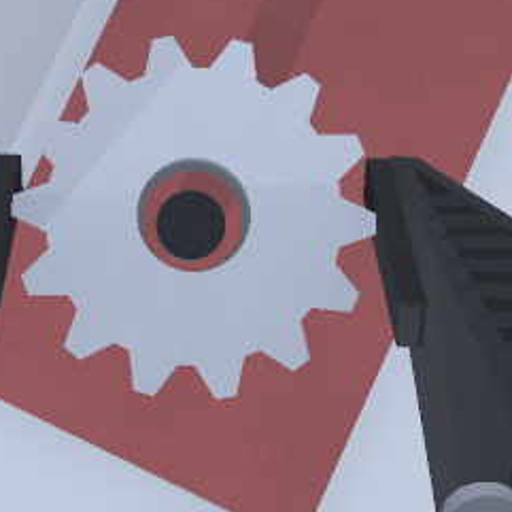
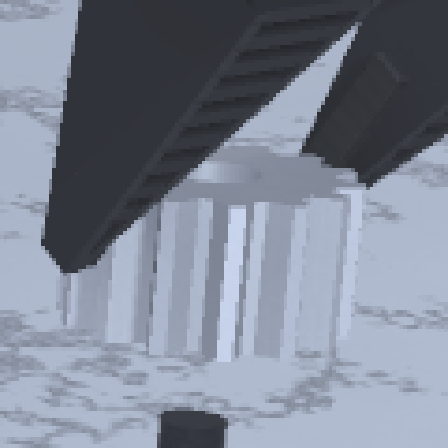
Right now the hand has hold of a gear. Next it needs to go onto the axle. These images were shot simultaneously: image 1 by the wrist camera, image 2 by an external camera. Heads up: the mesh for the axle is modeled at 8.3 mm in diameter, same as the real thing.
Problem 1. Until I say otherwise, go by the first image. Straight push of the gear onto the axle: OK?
Yes. It's lined up and straight, so guide it straight on.
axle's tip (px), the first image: x=190, y=224
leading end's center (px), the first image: x=191, y=221
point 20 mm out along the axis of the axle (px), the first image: x=192, y=218
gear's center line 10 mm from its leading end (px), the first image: x=192, y=217
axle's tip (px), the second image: x=193, y=419
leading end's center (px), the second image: x=202, y=321
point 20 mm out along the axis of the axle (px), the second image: x=208, y=258
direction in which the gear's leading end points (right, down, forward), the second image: [-0.05, 0.92, 0.38]
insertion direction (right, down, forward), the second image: [-0.05, 0.92, 0.38]
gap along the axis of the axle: 12 mm
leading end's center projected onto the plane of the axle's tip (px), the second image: x=193, y=418
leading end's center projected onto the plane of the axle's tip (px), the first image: x=190, y=224
